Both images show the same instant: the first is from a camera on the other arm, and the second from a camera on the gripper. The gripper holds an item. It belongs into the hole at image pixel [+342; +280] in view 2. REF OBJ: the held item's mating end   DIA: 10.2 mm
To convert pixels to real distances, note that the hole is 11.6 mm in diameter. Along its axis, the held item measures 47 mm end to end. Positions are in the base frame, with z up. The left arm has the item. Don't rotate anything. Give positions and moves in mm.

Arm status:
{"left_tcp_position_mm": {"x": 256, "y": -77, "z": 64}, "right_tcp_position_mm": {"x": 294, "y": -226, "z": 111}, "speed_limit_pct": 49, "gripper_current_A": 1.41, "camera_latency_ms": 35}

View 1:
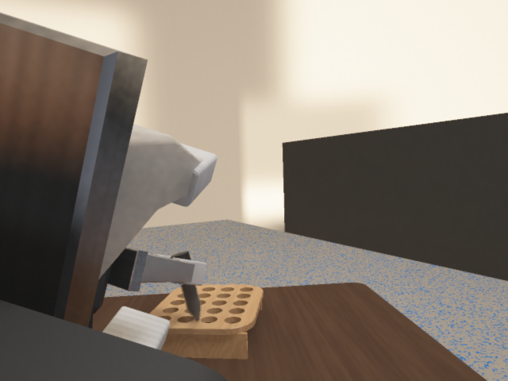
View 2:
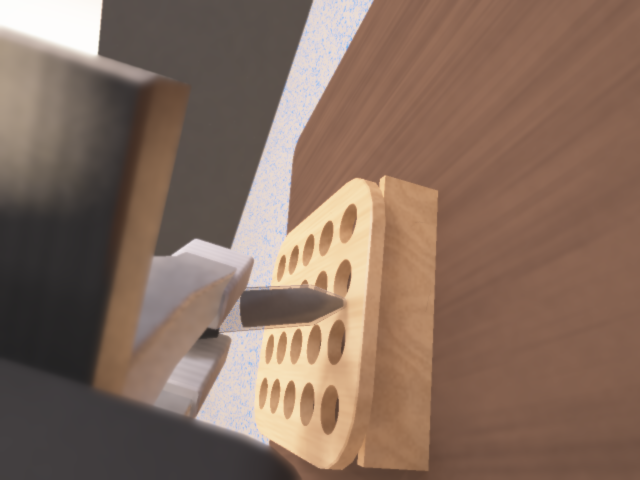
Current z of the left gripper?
64

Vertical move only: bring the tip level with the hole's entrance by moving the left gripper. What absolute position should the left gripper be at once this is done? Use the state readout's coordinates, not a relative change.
{"x": 256, "y": -77, "z": 64}

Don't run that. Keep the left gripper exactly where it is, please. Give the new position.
{"x": 256, "y": -77, "z": 64}
